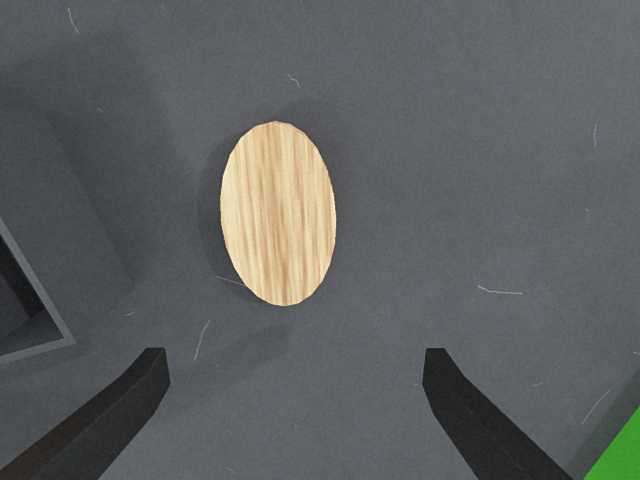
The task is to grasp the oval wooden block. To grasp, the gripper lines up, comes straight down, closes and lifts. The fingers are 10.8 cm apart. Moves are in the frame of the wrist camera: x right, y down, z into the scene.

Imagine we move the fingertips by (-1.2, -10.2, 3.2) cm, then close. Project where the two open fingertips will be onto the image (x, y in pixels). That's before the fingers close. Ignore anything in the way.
(169, 144) and (382, 144)

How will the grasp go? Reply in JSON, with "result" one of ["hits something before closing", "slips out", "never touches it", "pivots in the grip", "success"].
{"result": "success"}

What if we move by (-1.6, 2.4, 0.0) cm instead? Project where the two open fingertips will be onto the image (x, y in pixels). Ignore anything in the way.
(129, 424) and (385, 425)

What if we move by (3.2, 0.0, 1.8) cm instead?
(251, 353) and (481, 354)

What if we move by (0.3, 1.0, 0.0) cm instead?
(175, 391) and (431, 391)

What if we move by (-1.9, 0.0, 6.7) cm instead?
(181, 329) and (361, 329)
